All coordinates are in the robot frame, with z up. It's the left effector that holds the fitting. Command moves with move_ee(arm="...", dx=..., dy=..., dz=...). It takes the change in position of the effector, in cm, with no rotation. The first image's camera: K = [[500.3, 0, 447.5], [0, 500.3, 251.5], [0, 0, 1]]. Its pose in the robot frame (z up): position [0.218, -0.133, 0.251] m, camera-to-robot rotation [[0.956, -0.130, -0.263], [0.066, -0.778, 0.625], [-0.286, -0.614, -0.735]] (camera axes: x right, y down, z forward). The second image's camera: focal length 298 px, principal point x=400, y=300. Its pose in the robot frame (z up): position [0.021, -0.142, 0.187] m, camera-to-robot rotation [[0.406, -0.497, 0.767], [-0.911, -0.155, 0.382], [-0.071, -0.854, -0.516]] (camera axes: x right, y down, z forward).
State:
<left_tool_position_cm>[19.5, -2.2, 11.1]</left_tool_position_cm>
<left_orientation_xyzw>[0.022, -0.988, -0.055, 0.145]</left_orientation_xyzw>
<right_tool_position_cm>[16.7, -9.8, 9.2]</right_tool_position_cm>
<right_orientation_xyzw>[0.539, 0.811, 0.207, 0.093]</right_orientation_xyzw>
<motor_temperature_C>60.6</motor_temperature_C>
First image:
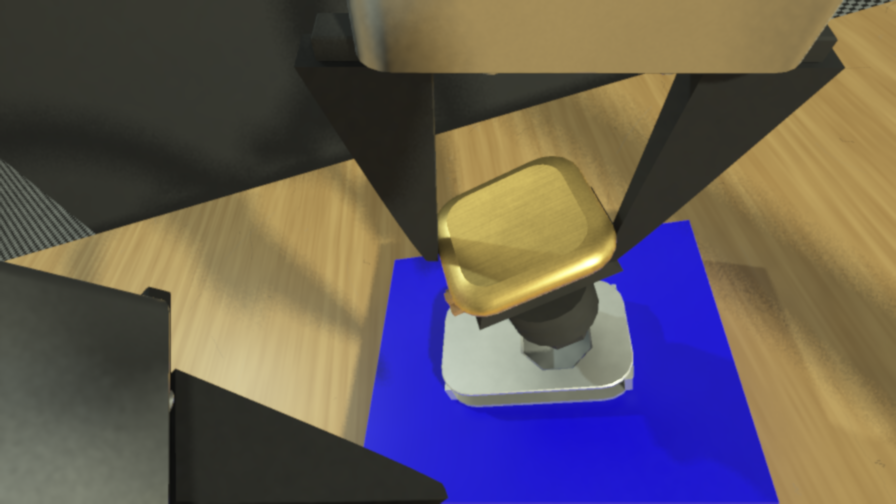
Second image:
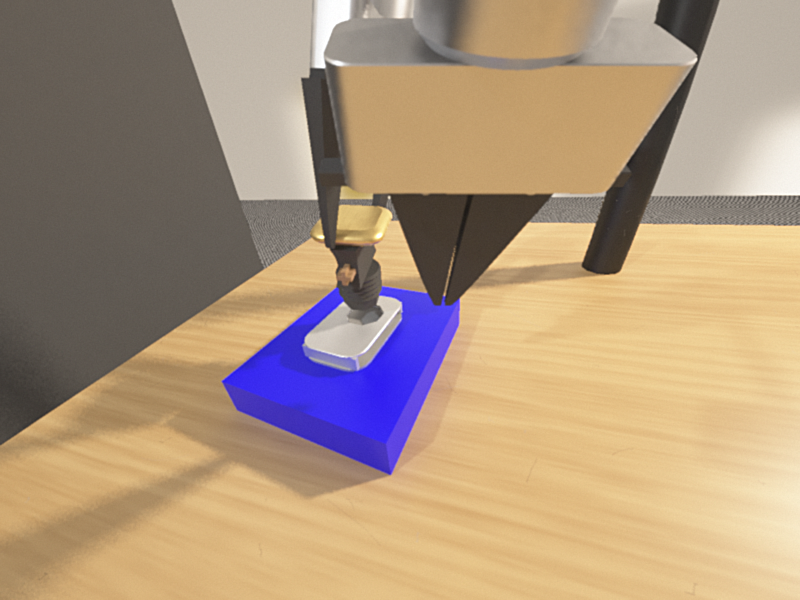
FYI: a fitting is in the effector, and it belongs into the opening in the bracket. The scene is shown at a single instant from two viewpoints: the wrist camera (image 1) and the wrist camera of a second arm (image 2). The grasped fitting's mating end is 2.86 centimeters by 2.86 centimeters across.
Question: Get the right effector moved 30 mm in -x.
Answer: move_ee(arm="right", dx=-3.0, dy=0.0, dz=0.0)
